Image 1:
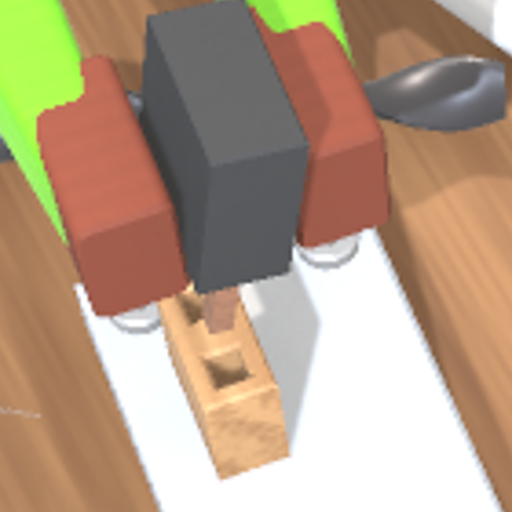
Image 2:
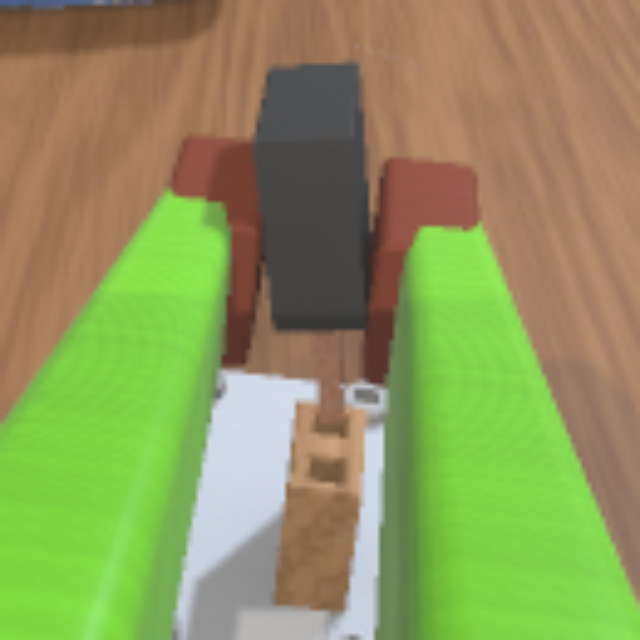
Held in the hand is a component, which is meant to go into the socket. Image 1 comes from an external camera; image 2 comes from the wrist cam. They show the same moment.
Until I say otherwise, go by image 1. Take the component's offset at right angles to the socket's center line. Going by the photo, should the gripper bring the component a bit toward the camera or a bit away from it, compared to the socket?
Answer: A bit toward the camera, 0.8 mm.
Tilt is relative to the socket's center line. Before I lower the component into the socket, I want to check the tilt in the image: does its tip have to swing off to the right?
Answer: Yes
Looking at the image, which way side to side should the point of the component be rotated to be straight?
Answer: Right
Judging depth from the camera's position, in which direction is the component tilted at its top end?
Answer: Away from the camera's position
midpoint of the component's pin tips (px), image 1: (204, 289)
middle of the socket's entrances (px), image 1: (214, 333)
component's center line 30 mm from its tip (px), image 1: (225, 100)
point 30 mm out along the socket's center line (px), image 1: (180, 170)
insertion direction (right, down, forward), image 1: [-0.01, 0.42, 0.91]
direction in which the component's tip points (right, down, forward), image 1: [-0.18, 0.47, 0.86]
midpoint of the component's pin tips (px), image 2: (334, 392)
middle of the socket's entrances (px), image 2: (327, 445)
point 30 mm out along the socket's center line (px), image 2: (359, 197)
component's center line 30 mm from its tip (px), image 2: (311, 130)
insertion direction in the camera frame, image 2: [-0.07, 0.88, 0.48]
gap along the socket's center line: 7.5 mm
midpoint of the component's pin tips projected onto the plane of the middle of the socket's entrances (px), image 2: (327, 450)
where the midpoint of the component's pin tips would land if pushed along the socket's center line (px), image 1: (211, 326)
